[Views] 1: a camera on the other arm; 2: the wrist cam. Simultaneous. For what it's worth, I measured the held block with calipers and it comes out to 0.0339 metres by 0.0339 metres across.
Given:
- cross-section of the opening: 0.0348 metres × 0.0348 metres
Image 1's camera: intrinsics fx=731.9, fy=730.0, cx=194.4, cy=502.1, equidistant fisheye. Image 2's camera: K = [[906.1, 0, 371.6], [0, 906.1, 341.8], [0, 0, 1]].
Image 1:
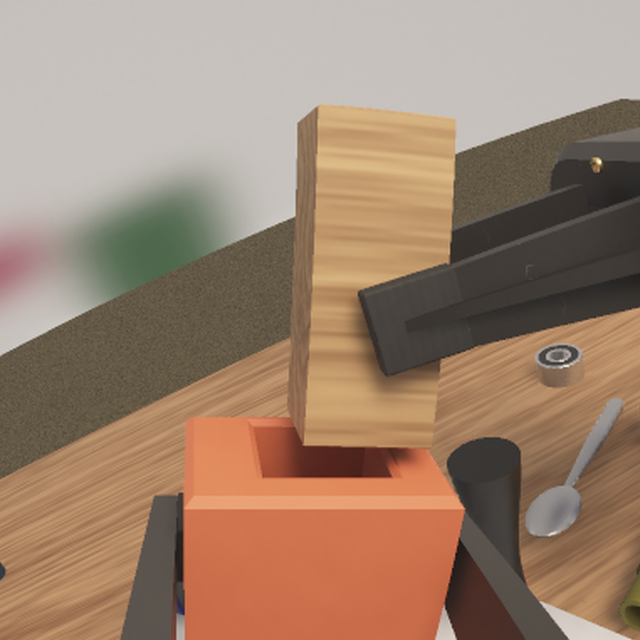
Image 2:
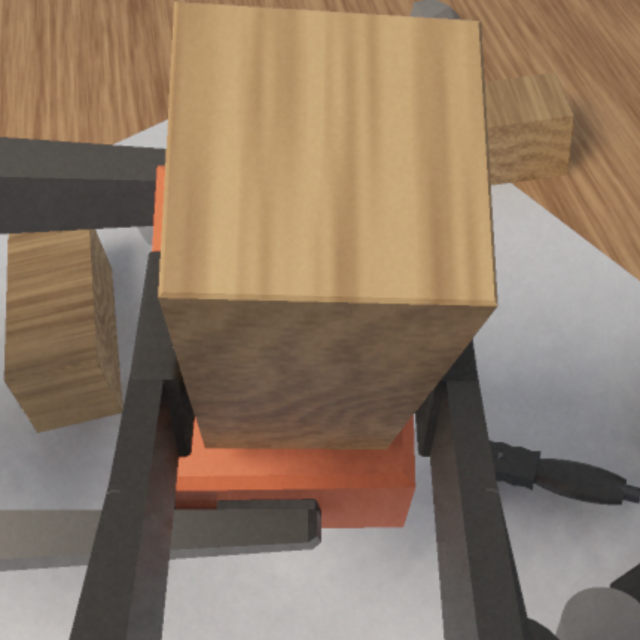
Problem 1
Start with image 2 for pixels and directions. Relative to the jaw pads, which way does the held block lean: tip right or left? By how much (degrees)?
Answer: Left, 3°
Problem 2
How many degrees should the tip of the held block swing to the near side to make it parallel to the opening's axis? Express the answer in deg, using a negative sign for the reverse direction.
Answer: +3
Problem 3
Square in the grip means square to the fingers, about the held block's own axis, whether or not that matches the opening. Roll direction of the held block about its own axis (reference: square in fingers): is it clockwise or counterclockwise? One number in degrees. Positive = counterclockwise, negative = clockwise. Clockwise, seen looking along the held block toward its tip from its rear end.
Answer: 0
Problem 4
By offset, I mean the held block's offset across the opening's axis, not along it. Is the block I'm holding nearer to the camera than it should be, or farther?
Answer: It's nearer than it should be.
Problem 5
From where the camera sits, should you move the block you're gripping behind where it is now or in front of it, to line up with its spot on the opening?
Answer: Behind
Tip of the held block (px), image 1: [354, 429]
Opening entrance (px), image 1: [320, 446]
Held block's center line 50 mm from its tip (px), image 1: [367, 248]
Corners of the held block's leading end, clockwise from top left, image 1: [288, 411], [396, 414], [428, 449], [304, 446]
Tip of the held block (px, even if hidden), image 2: [297, 362]
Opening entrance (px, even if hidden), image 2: [297, 324]
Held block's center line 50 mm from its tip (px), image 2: [312, 268]
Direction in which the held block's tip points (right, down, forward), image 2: [-0.12, 0.29, 0.95]
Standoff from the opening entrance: 5.1 mm
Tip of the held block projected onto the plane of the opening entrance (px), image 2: [299, 369]
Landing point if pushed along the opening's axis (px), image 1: [353, 445]
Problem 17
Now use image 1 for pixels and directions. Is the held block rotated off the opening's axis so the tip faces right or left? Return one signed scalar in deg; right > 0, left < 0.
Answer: +1
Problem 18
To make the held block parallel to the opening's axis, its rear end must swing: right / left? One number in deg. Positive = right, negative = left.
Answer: +1
